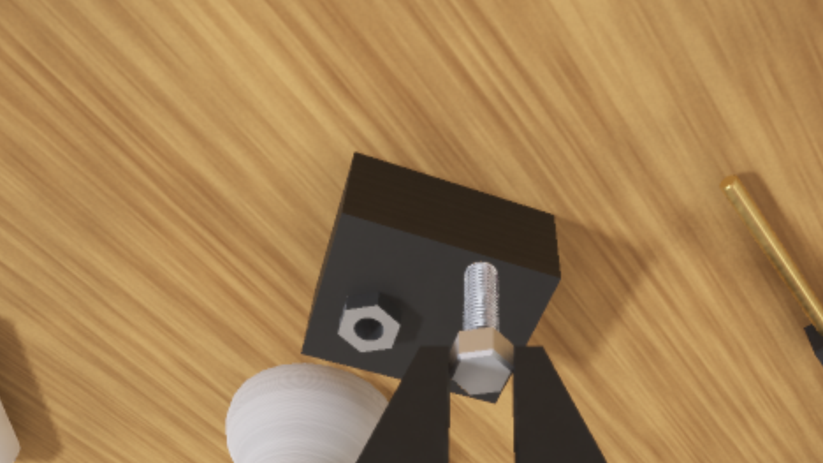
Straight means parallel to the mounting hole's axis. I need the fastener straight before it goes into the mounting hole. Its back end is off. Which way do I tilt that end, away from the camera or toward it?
Toward the camera.
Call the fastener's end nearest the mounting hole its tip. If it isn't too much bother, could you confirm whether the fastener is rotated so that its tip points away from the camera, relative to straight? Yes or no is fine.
No
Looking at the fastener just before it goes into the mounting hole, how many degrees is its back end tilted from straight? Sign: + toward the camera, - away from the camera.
-2°
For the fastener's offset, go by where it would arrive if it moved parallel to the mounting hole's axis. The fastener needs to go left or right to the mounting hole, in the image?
Left
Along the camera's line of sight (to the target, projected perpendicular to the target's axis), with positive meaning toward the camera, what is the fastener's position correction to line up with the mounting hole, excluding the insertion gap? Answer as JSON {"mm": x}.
{"mm": -27}
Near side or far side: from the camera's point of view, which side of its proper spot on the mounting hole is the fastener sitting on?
Near side
